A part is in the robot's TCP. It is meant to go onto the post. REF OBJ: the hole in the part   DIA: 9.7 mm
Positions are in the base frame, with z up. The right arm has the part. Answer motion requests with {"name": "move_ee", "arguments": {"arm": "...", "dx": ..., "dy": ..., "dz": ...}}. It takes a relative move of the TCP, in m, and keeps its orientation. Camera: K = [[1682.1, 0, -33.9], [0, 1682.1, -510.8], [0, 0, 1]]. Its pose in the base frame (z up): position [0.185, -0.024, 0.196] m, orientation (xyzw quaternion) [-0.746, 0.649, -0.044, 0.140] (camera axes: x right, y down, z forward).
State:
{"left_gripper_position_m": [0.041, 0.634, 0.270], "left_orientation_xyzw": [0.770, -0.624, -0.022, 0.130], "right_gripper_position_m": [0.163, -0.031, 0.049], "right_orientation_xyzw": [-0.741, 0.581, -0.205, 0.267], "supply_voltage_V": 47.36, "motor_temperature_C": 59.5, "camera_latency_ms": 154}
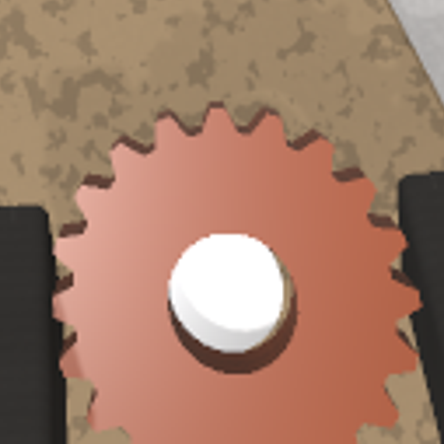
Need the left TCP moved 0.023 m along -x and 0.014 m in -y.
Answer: {"name": "move_ee", "arguments": {"arm": "left", "dx": -0.023, "dy": -0.014, "dz": 0.000}}

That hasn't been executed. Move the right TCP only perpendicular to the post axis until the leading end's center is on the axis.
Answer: {"name": "move_ee", "arguments": {"arm": "right", "dx": 0.000, "dy": 0.000, "dz": 0.000}}
